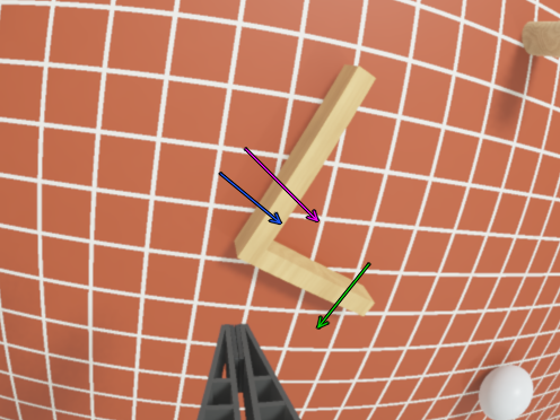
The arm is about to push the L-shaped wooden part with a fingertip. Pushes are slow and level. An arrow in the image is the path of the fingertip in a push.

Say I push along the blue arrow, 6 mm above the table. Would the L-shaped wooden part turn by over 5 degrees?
Yes.

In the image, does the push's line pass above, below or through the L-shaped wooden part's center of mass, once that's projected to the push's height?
Below it

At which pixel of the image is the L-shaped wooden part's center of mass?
[308, 215]

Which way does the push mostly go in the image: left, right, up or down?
right

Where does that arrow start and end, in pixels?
From [220, 173] to [280, 222]
